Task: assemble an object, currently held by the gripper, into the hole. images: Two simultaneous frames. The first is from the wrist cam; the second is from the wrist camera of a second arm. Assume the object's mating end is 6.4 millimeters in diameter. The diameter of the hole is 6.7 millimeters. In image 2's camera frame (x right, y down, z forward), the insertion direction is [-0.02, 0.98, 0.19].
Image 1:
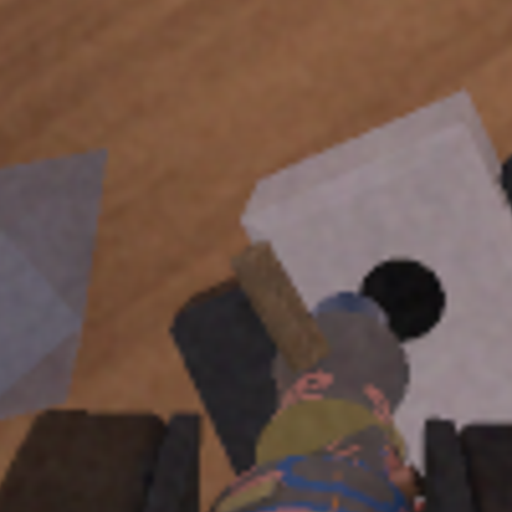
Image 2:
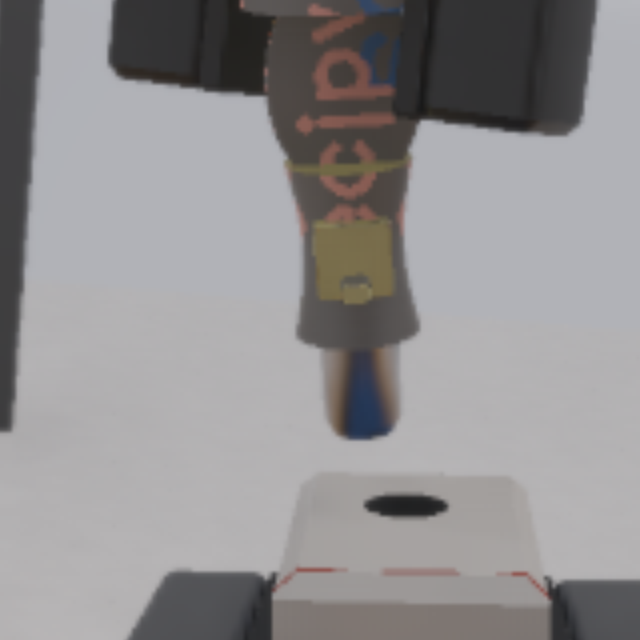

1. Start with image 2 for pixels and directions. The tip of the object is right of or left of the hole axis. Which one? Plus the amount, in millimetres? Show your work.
Tip at (364, 428), hole at (406, 505)
Gap along the axis ≈ 6.0 mm
Pushed straight in, it lands at (362, 499)
Its miss has a component of 43.5 px left
Scale that way ≈ 12.27 px/mm
Offset = 43.5 / 12.27 = 3.5 mm
So: 3.5 mm left
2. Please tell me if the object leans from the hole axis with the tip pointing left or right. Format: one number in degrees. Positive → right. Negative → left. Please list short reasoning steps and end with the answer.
Tip at (364, 428)
30 mm back along its center line: (342, 60)
If it were straight, that would be at (370, 54)
The difference has a component of 26.4 px left
At about 13.04 px/mm, that's 26.4 / 13.04 = 2.0 mm
Its back end leans asin(2.0 / 30) = 4° that way, so its tip points right
So: 4
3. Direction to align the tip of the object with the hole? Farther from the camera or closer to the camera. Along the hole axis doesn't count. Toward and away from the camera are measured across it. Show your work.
Image 2: tip at (364, 428), hole at (406, 505)
Image 1: tip at (348, 322), hole at (401, 300)
Let g be the gap along the axis, d the offset away from image 2's camera, and s the offset to the right in image 2
s ≈ -3.5 mm
In image 2 it looks 6.2 mm out along the axis: 0.96 g + 0.29 d = 6.2
In image 1 it looks 2.3 mm out along the axis: 0.27 g - 0.8 d - 0.53 s = 2.3
Solving: g = 6.0 mm, d = 1.5 mm
So: closer
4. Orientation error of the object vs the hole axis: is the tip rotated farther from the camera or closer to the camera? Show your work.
If it were straight, the object would be seen about 76° from end-on
It's seen about 68° from end-on
Its back end leans 76 - 68 = 8° closer to the camera, so its tip points farther from the camera
So: farther
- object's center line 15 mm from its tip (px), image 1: (335, 413)
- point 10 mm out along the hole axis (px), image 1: (396, 336)
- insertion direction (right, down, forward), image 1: [0.09, -0.17, 0.98]
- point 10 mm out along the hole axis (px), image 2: (408, 385)
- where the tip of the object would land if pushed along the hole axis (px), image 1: (353, 301)
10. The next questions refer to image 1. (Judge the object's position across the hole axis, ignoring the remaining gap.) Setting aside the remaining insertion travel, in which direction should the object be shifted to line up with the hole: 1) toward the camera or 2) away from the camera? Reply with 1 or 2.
1
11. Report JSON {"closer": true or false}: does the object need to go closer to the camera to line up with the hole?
{"closer": true}
